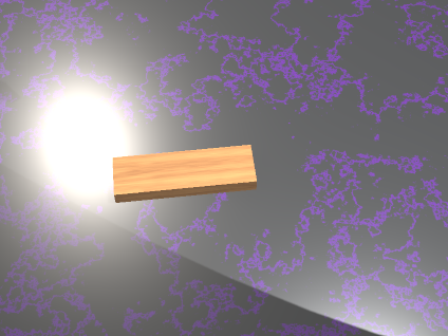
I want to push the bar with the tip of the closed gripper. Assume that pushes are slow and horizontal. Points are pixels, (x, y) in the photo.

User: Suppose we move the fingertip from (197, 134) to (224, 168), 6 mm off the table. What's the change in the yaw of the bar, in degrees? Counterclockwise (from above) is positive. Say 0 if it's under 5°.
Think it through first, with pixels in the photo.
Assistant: In the photo, it goes mostly down.
The center of mass is at (184, 173).
The push's line passes right of the center of mass.
Pushing down, right of the center of mass, turns it clockwise.
Answer: -22
